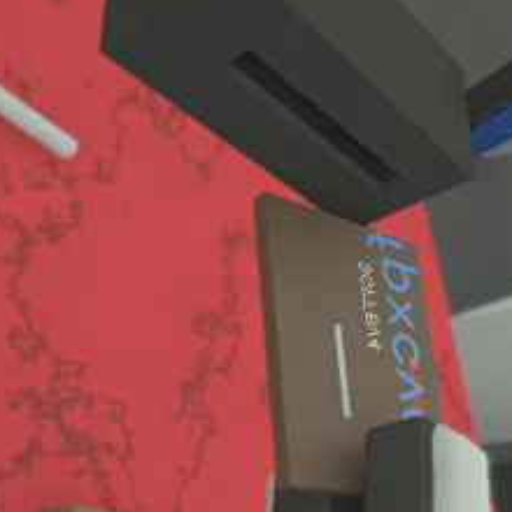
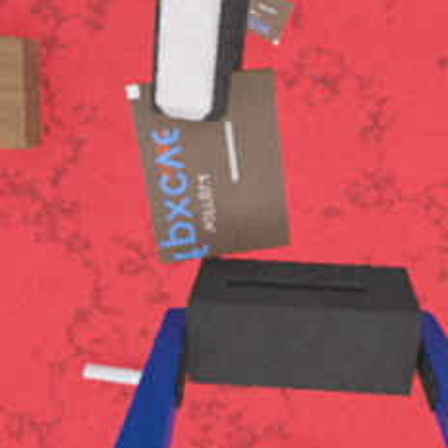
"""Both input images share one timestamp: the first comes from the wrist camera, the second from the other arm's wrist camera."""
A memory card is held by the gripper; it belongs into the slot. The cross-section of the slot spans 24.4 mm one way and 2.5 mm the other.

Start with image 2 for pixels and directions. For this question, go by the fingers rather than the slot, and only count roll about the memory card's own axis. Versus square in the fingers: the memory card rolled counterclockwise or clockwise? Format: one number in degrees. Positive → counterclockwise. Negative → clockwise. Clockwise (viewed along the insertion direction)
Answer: 14
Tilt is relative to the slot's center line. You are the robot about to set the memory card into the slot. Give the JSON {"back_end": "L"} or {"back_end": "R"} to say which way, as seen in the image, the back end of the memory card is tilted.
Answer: {"back_end": "L"}
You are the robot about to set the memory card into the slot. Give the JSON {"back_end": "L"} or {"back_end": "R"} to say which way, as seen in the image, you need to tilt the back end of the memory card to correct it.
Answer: {"back_end": "R"}
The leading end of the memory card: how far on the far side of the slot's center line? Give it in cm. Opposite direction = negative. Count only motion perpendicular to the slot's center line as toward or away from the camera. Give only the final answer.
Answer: 0.80
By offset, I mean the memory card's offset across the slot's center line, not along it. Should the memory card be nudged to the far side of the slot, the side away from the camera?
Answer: No
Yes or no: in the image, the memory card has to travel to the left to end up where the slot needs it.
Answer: No
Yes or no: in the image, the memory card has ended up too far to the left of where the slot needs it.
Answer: Yes
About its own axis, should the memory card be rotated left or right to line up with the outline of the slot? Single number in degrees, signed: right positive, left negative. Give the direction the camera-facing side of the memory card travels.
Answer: -10
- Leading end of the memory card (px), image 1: [340, 222]
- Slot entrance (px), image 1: [321, 129]
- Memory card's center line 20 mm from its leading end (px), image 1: [360, 387]
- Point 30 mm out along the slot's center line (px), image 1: [327, 398]
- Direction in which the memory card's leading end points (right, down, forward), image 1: [-0.12, -0.93, 0.34]
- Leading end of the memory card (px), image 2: [225, 253]
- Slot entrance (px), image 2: [293, 283]
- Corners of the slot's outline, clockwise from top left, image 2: [223, 276], [363, 284], [365, 290], [222, 283]
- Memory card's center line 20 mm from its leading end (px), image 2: [210, 147]
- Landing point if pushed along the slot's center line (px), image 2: [225, 261]
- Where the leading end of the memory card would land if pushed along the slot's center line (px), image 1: [340, 210]
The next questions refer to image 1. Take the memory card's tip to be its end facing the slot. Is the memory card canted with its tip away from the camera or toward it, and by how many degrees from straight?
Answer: Tip toward the camera, 6°
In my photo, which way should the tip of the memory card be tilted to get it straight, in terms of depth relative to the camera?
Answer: Away from the camera
